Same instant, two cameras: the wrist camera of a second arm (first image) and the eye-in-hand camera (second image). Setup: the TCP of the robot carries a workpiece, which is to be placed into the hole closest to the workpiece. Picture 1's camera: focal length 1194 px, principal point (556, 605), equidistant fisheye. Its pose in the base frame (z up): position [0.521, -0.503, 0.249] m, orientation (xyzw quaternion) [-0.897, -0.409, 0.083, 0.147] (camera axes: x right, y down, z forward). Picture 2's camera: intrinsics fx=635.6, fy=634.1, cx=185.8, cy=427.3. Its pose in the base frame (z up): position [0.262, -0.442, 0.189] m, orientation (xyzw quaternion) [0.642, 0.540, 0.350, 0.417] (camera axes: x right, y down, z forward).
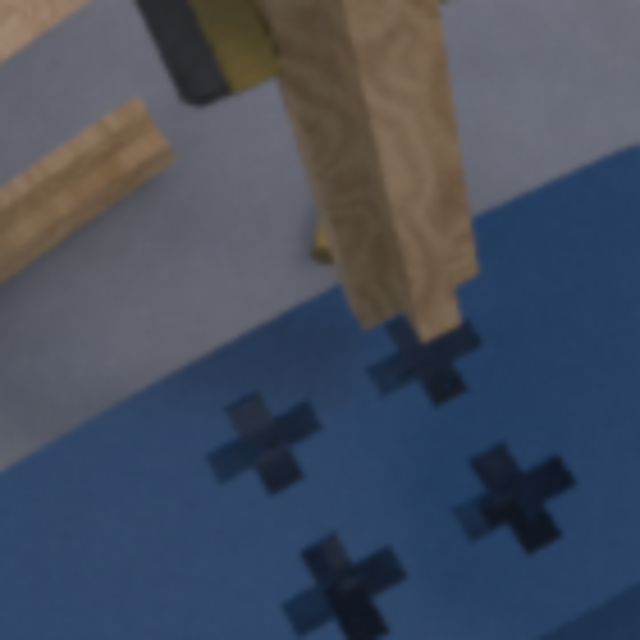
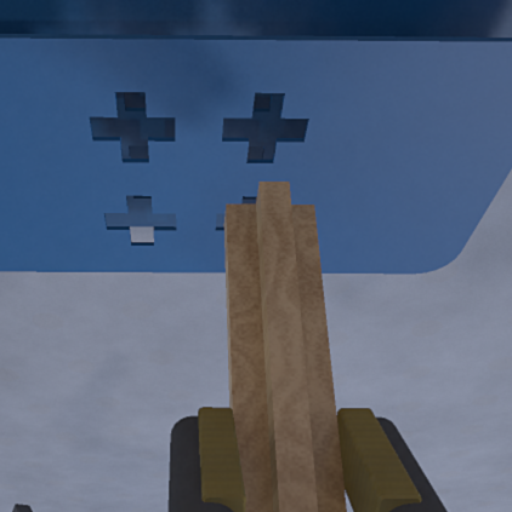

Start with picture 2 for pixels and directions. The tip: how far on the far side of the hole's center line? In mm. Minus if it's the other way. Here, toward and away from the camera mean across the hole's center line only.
2.8
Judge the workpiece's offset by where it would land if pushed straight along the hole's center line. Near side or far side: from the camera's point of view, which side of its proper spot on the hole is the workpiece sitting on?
Far side
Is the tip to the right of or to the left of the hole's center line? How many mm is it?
left, 0.6 mm
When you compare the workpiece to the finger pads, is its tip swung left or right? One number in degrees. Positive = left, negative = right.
0
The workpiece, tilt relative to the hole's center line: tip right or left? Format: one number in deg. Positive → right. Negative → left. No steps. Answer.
0
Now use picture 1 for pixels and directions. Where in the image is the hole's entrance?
(425, 356)
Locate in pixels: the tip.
(412, 287)
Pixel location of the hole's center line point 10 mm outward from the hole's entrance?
(419, 330)
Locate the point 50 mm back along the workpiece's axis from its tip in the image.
(371, 109)
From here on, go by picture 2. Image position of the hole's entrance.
(264, 130)
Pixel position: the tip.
(268, 214)
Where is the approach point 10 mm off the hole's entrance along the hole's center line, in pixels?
(266, 155)
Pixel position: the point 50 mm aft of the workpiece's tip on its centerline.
(278, 371)
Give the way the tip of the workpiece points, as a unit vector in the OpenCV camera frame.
[0.00, -0.91, 0.41]
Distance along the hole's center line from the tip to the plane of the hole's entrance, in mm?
29.3 mm
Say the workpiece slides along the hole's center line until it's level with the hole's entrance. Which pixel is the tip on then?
(263, 138)
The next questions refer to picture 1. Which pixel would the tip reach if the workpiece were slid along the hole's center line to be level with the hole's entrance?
(431, 366)
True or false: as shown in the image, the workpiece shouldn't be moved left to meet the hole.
False
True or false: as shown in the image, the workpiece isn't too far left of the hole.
True
